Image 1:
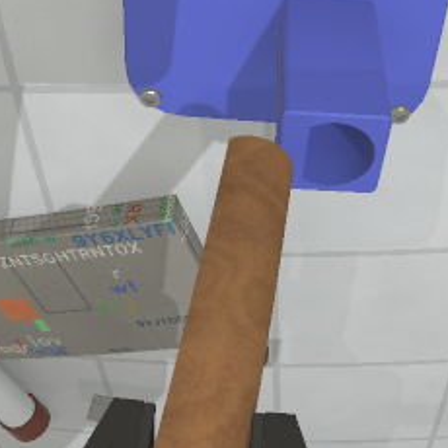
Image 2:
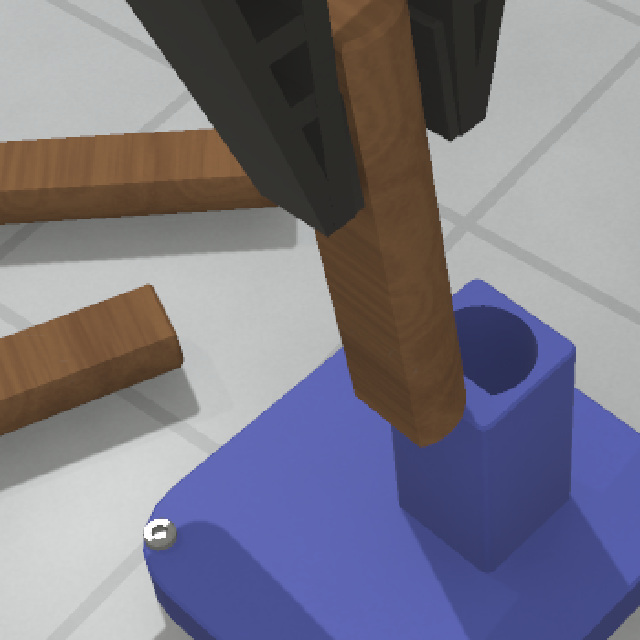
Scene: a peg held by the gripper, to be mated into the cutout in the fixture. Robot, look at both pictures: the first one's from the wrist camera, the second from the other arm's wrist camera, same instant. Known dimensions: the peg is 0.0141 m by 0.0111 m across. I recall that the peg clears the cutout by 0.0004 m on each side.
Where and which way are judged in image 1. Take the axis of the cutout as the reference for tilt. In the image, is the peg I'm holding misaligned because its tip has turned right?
Yes
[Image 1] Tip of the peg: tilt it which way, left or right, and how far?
5° to the left
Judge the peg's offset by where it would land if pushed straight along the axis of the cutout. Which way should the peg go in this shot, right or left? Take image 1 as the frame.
It should go right.
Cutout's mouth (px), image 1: [331, 155]
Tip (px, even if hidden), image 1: [251, 163]
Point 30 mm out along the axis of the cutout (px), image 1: [336, 299]
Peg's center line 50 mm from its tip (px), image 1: [195, 432]
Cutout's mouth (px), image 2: [480, 350]
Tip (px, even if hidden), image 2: [410, 403]
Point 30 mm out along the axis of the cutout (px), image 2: [476, 192]
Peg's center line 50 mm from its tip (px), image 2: [358, 143]
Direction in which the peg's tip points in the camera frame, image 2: [0.08, 0.58, 0.81]
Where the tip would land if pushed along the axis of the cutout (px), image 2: [411, 415]
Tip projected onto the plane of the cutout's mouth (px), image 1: [252, 153]
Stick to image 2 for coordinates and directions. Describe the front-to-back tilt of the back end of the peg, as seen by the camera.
Leaning toward the camera
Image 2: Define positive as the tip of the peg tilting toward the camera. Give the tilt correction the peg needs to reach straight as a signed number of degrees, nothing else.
4
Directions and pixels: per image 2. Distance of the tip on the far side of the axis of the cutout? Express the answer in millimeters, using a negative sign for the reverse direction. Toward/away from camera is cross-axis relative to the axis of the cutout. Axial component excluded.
-9.8
